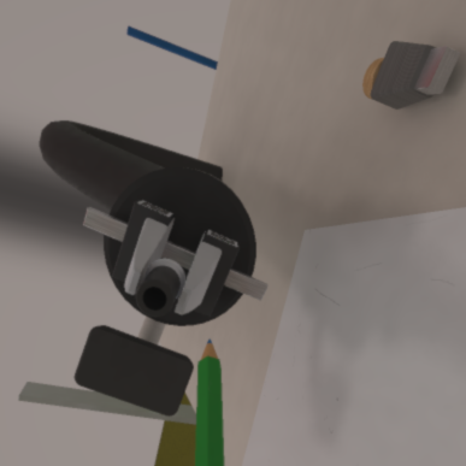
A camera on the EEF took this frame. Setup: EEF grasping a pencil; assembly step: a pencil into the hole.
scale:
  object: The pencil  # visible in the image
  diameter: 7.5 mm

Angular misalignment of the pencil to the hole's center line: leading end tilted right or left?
Left

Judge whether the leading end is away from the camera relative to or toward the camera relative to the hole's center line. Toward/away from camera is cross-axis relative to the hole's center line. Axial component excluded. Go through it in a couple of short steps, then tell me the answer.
Leading end at [209, 339], hole at [154, 298]
Gap along the axis ≈ 12.6 mm
Pushed straight in, it lands at [210, 326]
Its miss has a component of 9.7 px away from the camera
Scale that way ≈ 2.82 px/mm
Offset = 9.7 / 2.82 = 3.4 mm
So: Away

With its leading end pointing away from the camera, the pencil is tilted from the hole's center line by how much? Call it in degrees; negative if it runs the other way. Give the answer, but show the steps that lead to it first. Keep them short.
If it were straight, the pencil would be seen about 21° from end-on
It's seen about 38° from end-on
Its tail end leans 38 - 21 = 17° away from the camera, so its leading end points toward the camera
So: -17
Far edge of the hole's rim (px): [151, 309]
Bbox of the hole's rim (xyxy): [142, 286, 166, 310]
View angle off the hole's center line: 18°
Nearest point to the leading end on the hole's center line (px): [148, 309]
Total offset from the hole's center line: 21.2 mm
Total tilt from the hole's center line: 17°
